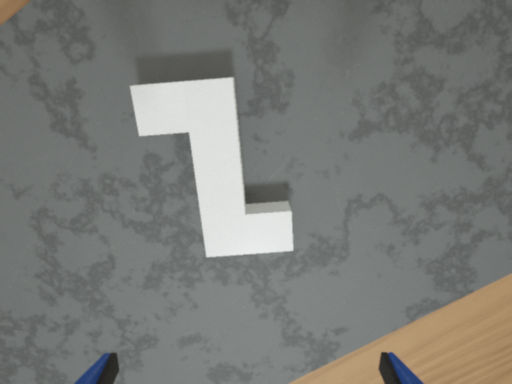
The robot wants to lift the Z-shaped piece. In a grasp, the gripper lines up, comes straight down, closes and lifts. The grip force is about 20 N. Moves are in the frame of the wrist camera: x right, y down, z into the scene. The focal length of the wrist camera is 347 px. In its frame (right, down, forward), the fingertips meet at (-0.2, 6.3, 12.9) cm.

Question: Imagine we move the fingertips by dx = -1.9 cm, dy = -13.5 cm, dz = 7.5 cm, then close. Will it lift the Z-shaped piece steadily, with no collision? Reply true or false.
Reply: false
